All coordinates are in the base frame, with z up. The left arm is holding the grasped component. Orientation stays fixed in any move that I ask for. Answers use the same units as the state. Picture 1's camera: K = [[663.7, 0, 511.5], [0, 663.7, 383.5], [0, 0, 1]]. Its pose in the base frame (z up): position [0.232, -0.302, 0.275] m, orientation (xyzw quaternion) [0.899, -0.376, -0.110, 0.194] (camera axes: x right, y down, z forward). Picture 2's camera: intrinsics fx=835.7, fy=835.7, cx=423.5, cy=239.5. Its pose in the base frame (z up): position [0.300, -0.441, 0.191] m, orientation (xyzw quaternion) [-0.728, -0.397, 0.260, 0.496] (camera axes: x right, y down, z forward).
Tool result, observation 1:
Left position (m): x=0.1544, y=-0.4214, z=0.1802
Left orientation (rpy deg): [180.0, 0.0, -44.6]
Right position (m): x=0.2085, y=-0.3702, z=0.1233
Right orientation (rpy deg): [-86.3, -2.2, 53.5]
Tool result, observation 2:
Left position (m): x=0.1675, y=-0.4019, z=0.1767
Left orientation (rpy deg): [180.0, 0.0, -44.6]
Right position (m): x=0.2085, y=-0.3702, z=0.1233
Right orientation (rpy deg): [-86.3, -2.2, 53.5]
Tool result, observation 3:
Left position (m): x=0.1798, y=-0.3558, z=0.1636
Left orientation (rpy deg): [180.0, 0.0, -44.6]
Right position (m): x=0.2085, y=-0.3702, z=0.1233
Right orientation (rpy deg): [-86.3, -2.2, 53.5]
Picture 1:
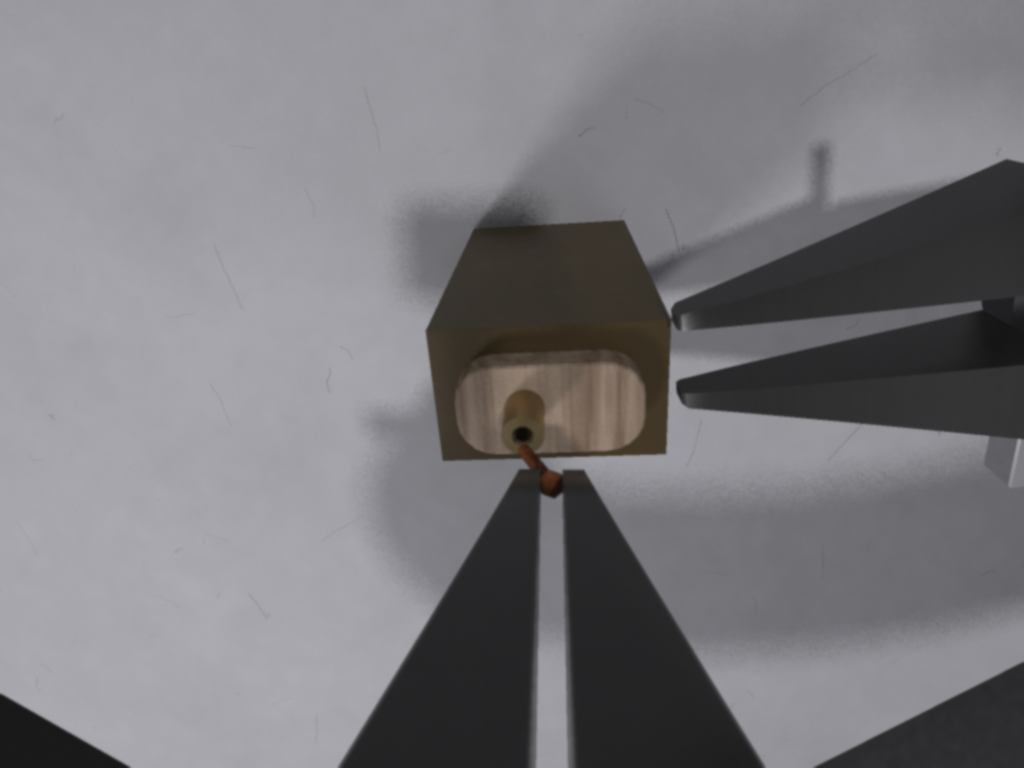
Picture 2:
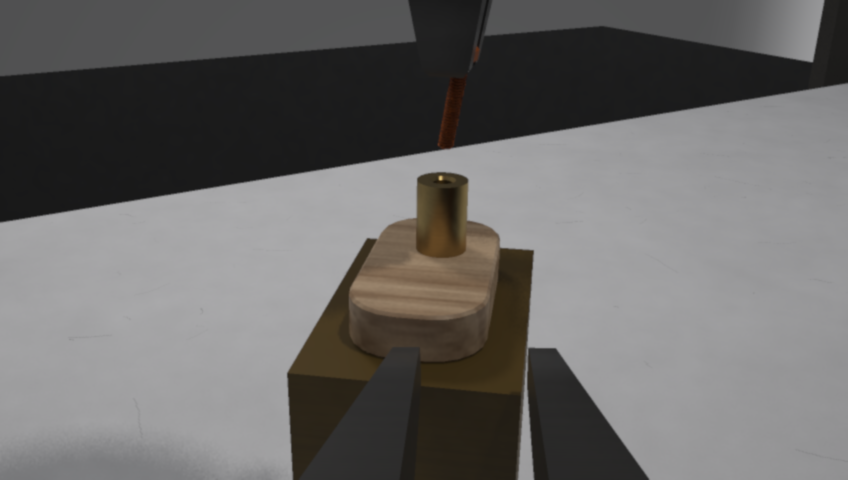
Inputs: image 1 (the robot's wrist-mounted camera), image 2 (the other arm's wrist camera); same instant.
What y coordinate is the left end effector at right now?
-0.3558

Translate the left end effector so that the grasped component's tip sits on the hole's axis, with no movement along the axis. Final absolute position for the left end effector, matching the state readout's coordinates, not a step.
x=0.1791, y=-0.3558, z=0.1636

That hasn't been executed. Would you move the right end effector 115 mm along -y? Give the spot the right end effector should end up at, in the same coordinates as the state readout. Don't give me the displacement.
x=0.2085, y=-0.4852, z=0.1233
